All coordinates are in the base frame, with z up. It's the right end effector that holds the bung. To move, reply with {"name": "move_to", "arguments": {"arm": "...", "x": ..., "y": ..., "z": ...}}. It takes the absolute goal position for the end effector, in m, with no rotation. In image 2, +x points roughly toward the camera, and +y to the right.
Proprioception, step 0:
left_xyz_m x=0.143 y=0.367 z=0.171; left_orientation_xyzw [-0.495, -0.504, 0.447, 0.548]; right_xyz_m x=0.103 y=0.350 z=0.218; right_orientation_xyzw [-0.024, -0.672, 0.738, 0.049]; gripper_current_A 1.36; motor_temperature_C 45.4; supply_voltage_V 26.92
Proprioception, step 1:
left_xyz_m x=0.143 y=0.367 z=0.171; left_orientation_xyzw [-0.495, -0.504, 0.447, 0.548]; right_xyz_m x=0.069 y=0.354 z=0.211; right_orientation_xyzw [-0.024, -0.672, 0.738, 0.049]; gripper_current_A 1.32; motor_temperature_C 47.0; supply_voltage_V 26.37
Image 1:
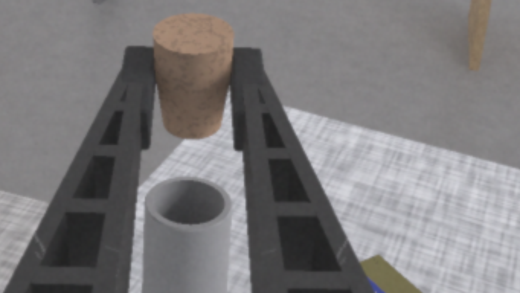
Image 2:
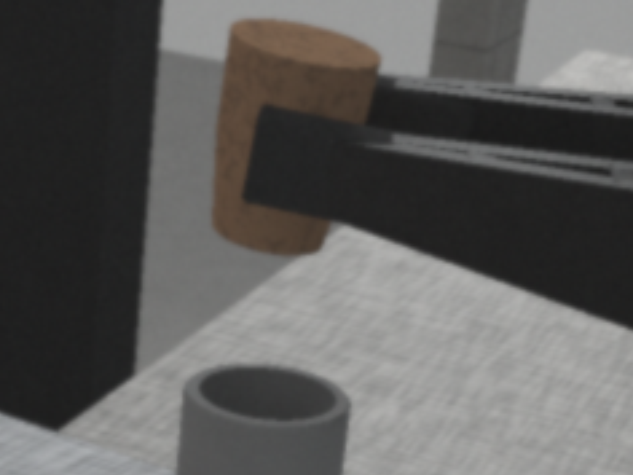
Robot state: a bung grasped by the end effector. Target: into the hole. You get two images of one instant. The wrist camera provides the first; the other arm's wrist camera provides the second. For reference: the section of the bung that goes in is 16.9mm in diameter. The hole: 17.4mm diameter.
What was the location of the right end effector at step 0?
x=0.103 y=0.350 z=0.218

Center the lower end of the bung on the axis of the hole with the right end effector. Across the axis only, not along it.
{"name": "move_to", "arguments": {"arm": "right", "x": 0.069, "y": 0.356, "z": 0.211}}

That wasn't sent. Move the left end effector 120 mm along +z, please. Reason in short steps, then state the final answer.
Now at x=0.143 y=0.367 z=0.171
Move by x=0.000 y=0.000 z=0.120
x: 0.143 + 0.000 = 0.143
y: 0.367 + 0.000 = 0.367
z: 0.171 + 0.120 = 0.291
=> {"name": "move_to", "arguments": {"arm": "left", "x": 0.143, "y": 0.367, "z": 0.291}}
